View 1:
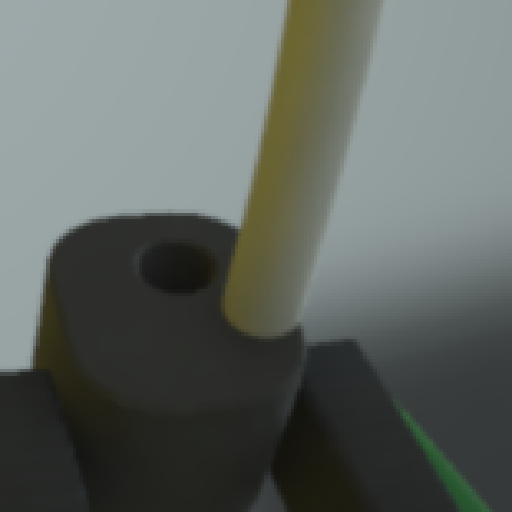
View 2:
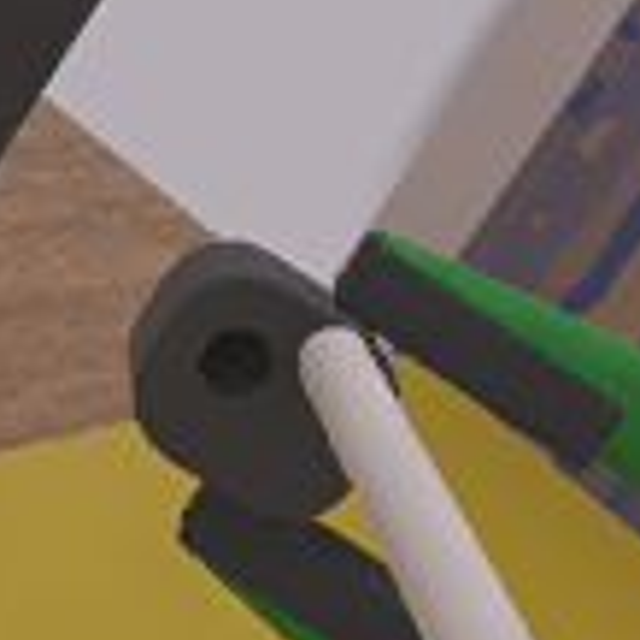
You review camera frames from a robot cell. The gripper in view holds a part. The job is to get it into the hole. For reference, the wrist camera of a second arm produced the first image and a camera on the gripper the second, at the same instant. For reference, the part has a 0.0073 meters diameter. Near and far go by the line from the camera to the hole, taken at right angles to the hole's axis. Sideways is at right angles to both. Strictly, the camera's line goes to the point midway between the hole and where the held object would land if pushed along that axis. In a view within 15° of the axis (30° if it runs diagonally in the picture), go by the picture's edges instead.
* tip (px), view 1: (262, 306)
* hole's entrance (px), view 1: (177, 265)
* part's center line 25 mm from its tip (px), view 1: (319, 83)
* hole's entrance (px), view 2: (236, 365)
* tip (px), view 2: (333, 362)
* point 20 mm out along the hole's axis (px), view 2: (254, 417)
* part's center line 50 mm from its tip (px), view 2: (439, 567)
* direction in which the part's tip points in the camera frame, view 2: [-0.02, -0.26, 0.96]
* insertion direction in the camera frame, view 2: [0.04, -0.17, 0.98]
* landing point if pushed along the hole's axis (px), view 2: (331, 359)
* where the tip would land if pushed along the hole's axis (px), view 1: (259, 317)
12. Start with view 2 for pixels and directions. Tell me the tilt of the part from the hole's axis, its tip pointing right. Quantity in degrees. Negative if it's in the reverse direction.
-1
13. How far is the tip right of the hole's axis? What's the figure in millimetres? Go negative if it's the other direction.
9.2
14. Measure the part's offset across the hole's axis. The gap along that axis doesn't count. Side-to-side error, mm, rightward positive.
9.2 mm
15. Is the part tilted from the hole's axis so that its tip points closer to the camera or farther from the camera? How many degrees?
closer, 6°
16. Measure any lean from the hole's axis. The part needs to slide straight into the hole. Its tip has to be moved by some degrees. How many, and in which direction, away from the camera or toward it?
6 degrees, away from the camera.
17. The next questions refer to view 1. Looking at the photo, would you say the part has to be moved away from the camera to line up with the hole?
Yes
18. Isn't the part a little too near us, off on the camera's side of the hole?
Yes
